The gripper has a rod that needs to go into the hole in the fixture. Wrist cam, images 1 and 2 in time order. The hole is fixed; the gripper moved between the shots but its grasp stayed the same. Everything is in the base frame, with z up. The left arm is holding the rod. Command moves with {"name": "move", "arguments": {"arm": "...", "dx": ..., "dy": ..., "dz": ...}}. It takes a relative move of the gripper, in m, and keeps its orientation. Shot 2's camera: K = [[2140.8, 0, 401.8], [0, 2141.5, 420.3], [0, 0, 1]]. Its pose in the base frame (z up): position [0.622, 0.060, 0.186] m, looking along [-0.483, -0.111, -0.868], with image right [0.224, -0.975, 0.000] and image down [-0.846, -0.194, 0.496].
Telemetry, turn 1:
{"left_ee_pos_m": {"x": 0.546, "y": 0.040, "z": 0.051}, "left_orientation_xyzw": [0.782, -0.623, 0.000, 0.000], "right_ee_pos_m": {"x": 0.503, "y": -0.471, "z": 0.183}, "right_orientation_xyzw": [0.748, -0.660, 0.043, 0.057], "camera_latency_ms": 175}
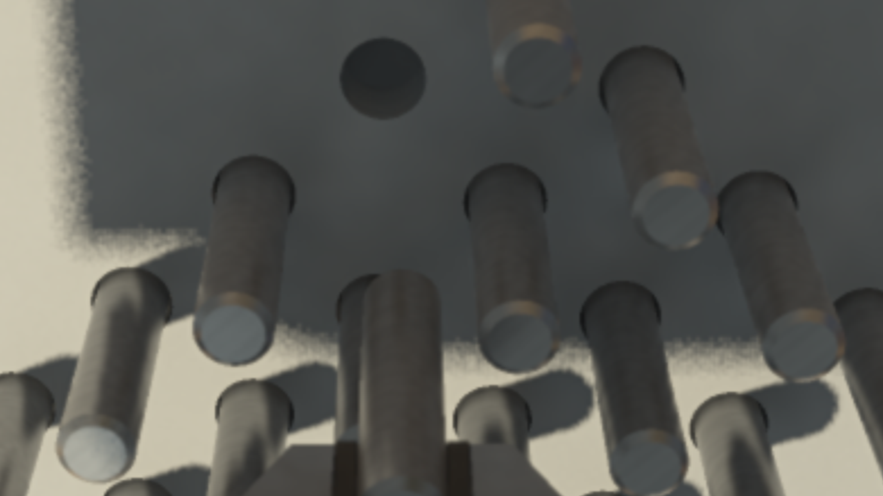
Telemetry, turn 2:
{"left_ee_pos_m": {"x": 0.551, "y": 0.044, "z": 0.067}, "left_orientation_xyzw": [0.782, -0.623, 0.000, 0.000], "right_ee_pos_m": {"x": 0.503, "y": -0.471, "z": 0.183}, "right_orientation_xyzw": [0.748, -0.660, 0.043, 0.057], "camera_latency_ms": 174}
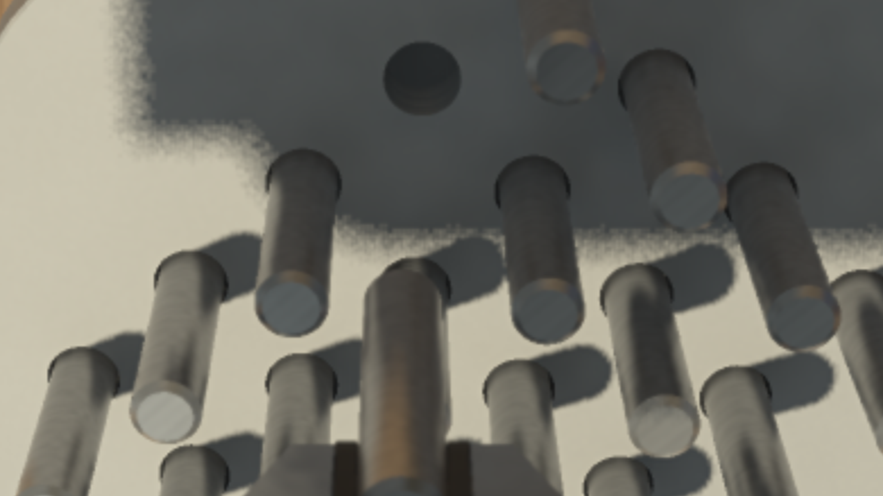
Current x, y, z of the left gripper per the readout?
{"x": 0.551, "y": 0.044, "z": 0.067}
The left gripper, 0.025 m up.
{"name": "move", "arguments": {"arm": "left", "dx": 0.000, "dy": 0.000, "dz": 0.025}}
